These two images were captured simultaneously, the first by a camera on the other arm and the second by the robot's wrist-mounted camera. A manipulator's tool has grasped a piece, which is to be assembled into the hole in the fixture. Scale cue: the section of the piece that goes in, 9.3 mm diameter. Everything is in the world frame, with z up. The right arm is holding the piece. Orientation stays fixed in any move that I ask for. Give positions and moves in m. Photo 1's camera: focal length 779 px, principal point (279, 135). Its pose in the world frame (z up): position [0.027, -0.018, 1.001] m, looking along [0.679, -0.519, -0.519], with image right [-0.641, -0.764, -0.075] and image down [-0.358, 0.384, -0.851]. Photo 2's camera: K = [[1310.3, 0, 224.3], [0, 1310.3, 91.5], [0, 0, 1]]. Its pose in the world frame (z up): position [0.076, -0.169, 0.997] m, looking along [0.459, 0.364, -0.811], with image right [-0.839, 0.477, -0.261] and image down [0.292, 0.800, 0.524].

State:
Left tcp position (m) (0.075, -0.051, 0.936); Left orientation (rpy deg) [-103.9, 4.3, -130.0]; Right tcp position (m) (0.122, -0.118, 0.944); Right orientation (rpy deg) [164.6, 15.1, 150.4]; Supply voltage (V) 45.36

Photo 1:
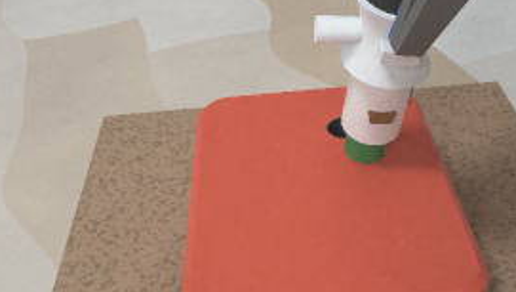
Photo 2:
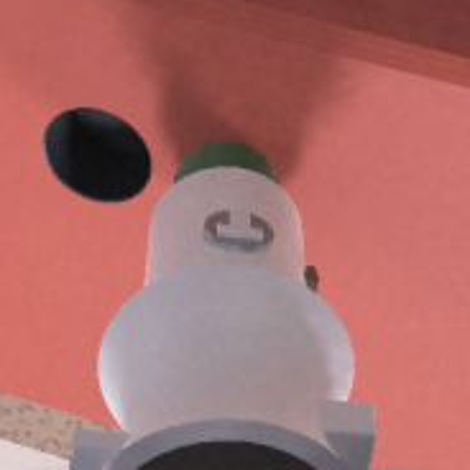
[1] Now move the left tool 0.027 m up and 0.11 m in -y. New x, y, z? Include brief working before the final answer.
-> Now at (0.075, -0.051, 0.936)
Move by (0.000, -0.110, 0.027)
x: 0.075 + 0.000 = 0.075
y: -0.051 - 0.110 = -0.161
z: 0.936 + 0.027 = 0.963
Answer: (0.075, -0.161, 0.963)
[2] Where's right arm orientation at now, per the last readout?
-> [164.6, 15.1, 150.4]
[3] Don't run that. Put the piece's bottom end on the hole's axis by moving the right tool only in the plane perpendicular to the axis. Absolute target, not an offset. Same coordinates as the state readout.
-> (0.133, -0.124, 0.944)
